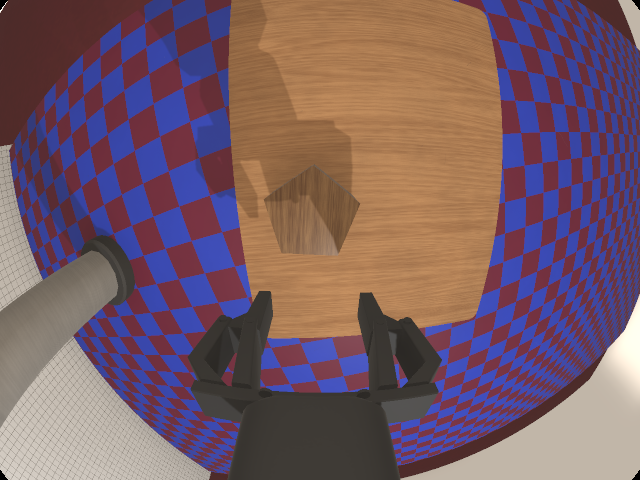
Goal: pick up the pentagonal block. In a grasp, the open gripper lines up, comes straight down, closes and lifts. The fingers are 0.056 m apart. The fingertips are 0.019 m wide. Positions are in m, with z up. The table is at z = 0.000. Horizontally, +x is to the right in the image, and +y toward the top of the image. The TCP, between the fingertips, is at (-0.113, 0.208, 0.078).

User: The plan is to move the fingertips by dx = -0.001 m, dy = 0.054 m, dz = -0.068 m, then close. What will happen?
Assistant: A finger hits the pentagonal block on the way in.

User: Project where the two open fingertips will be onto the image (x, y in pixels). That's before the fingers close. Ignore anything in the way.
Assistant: (280, 201) and (347, 202)
